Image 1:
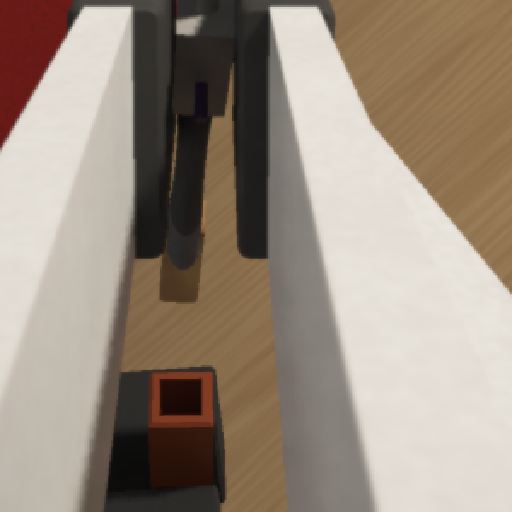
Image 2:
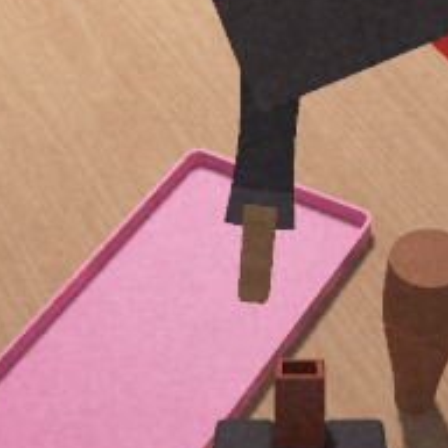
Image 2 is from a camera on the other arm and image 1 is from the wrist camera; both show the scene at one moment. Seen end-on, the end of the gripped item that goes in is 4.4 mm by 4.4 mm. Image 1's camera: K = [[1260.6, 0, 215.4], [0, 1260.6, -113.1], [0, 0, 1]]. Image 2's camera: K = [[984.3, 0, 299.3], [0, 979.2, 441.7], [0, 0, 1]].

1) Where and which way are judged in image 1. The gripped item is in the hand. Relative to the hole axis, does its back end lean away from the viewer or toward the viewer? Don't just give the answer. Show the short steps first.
If it were straight, the gripped item would be seen about 41° from end-on
It's seen about 36° from end-on
Its back end leans 41 - 36 = 5° toward the viewer, so its tip points away from the viewer
Answer: toward

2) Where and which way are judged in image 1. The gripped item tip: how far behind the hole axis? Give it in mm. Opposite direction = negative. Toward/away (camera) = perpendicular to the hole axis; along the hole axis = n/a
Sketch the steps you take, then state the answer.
Image 1: tip at [178, 290], hole at [180, 396]
Image 2: tip at [253, 299], hole at [299, 367]
Let g be the gap along the axis, d the offset away from image 1's camera, and s the offset to the right in image 1
s ≈ 0.0 mm
In image 1 it looks 11.5 mm out along the axis: 0.6 g + 0.8 d = 11.5
In image 2 it looks 9.5 mm out along the axis: 0.92 g - 0.01 d + 0.4 s = 9.5
Solving: g = 10.4 mm, d = 6.6 mm
Answer: 6.6

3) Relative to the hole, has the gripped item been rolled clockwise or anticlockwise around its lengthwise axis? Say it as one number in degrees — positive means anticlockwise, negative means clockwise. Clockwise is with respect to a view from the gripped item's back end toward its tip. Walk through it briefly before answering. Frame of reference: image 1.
Across its tip, its midline runs from [164, 289] to [192, 291]
Matched to the hole, that would run from [164, 290] to [192, 290]
So it's rolled about 1° clockwise
Answer: -1

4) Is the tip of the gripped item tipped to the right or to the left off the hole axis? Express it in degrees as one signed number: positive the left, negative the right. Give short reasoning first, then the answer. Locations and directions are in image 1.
Tip at [178, 290]
30 mm back along its center line: [195, 112]
If it were straight, that would be at [173, 91]
The difference has a component of 20.8 px to the right
At about 9.68 px/mm, that's 20.8 / 9.68 = 2.1 mm
Its back end leans asin(2.1 / 30) = 4° that way, so its tip points to the left
Answer: 4
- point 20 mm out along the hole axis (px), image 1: [178, 277]
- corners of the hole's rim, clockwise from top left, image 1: [159, 379], [201, 378], [202, 415], [159, 416]
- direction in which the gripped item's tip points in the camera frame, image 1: [-0.08, 0.80, 0.60]
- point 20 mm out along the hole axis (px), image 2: [299, 233]
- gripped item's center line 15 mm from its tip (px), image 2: [262, 192]
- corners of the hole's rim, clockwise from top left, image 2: [282, 360], [316, 360], [317, 374], [282, 374]
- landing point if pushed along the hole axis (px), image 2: [255, 367]
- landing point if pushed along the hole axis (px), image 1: [179, 350]

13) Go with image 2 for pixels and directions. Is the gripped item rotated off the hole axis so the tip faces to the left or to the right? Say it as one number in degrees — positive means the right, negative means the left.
-6

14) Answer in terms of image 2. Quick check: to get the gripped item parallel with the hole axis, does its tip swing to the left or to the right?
right
